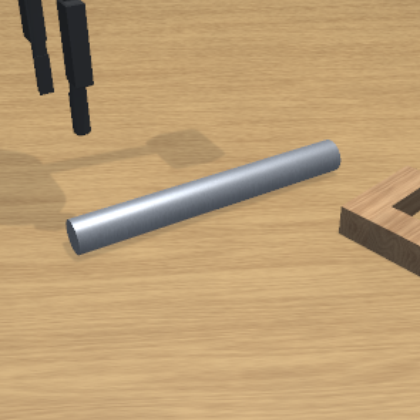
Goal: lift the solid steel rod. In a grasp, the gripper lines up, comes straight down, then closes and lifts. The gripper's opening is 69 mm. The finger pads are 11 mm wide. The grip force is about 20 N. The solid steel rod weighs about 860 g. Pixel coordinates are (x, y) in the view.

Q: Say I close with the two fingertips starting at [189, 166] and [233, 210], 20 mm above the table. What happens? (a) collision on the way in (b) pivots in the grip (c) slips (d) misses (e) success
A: c
